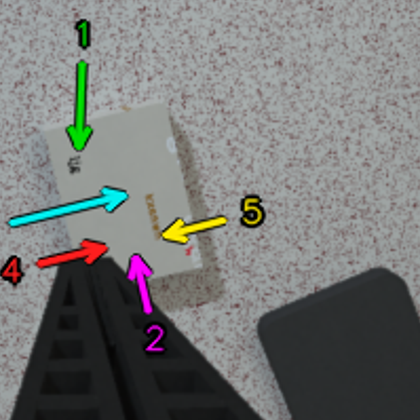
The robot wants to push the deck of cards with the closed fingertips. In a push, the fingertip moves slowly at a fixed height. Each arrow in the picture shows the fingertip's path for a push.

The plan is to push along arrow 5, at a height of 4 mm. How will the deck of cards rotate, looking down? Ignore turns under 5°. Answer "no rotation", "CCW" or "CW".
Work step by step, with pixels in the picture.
The push goes from (223, 220) to (166, 235).
In the picture, it goes mostly left.
The center of mass is at (121, 195).
The push's line passes below the center of mass.
Pushing left, below the center of mass, turns it clockwise.
Answer: CW
